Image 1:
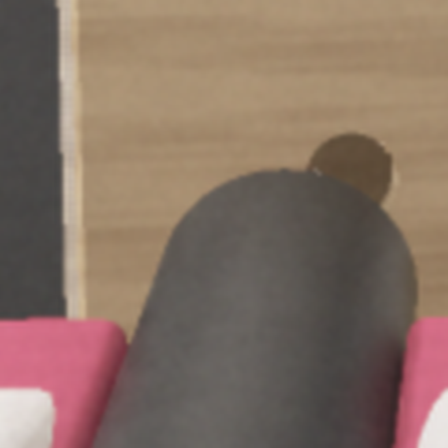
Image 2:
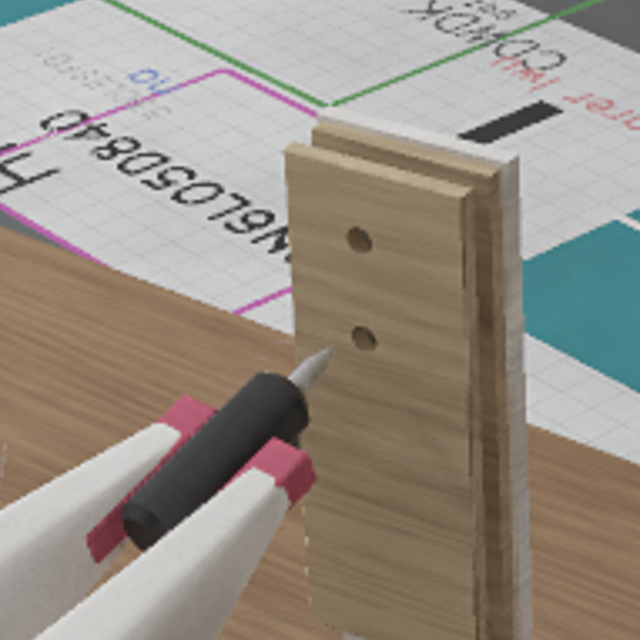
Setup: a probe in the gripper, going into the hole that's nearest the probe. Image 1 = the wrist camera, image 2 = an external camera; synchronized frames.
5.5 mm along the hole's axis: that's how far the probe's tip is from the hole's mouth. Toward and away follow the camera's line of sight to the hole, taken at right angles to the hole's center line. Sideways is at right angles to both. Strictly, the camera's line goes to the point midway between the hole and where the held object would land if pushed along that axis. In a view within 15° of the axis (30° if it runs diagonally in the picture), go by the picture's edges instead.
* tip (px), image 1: (315, 175)
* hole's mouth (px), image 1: (351, 178)
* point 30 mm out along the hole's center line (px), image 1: (394, 229)
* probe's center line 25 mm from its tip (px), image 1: (266, 383)
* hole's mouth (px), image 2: (364, 339)
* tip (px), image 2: (335, 346)
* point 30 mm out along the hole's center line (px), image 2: (265, 415)
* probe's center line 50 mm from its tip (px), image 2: (145, 536)
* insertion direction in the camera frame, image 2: [0.53, -0.31, 0.79]
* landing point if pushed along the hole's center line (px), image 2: (353, 332)
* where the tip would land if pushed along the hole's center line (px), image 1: (310, 167)
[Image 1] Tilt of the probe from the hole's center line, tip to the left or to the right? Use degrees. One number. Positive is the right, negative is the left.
7.9
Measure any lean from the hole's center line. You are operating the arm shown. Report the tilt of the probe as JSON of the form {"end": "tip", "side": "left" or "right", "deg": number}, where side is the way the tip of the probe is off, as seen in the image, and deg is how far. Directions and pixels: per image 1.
{"end": "tip", "side": "right", "deg": 7.9}
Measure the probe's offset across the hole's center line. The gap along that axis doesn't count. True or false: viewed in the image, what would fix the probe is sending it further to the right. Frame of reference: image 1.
True
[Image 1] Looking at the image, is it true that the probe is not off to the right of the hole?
Yes
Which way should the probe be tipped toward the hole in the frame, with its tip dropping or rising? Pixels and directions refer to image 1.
dropping
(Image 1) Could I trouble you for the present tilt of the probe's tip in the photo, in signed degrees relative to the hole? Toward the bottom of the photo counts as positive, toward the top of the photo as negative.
-18.1°
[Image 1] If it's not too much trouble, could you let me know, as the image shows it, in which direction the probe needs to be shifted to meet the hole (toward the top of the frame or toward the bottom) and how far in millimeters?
Toward the bottom of the frame, 0.7 mm
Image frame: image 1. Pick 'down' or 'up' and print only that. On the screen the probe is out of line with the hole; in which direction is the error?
up
